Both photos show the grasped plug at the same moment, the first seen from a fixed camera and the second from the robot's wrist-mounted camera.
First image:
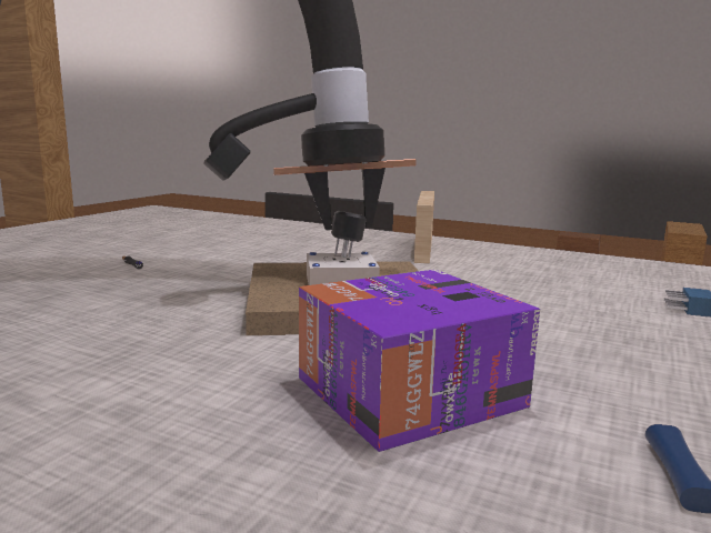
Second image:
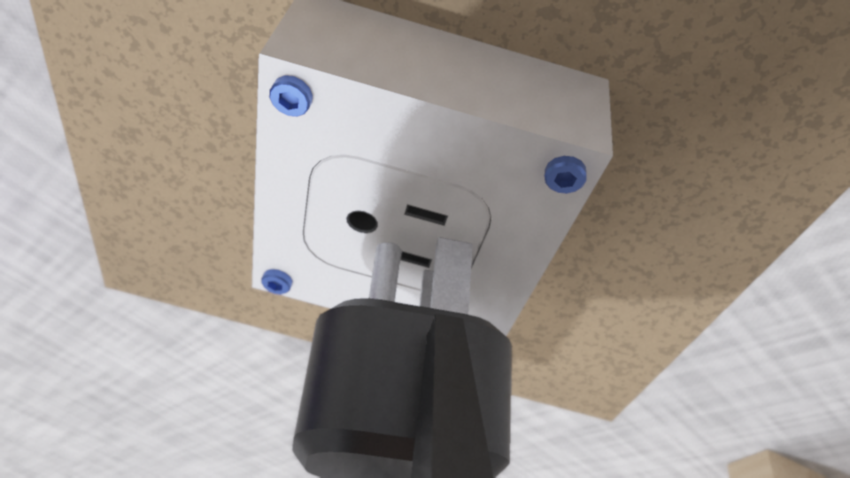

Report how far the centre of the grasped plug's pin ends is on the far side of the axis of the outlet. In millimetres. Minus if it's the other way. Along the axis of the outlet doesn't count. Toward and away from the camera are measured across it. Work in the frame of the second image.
2
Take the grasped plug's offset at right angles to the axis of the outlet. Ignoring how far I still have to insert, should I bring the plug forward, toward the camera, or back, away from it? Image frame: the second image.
I should bring it forward.
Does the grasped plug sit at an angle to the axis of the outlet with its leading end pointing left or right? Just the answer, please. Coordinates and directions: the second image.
Left
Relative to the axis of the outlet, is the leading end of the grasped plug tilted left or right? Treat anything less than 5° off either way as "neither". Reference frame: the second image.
Left
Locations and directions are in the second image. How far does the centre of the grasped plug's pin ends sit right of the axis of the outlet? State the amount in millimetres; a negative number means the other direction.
6
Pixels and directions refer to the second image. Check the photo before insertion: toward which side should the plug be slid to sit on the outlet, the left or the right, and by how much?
The left, 6 mm
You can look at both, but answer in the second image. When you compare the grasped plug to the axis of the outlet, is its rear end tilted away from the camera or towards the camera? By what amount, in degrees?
11° away
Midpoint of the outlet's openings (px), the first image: (341, 260)
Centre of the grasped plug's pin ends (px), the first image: (342, 256)
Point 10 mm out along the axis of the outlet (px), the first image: (341, 249)
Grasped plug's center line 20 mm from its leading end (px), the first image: (346, 234)
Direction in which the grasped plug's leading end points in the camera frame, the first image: [-0.18, 0.98, 0.11]
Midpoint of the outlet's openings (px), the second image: (392, 230)
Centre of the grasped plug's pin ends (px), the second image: (419, 252)
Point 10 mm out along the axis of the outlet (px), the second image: (381, 270)
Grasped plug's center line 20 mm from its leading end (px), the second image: (409, 353)
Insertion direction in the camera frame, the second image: [0.16, -0.72, 0.67]
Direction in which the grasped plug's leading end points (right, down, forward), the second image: [0.09, -0.85, 0.52]
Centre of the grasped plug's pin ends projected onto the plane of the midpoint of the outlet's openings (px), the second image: (421, 244)
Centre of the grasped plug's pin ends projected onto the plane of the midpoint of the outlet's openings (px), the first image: (342, 258)
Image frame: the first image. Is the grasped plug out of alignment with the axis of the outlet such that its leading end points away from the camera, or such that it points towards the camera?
Towards
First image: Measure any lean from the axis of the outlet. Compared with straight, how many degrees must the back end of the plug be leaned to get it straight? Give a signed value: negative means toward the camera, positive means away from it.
-8°
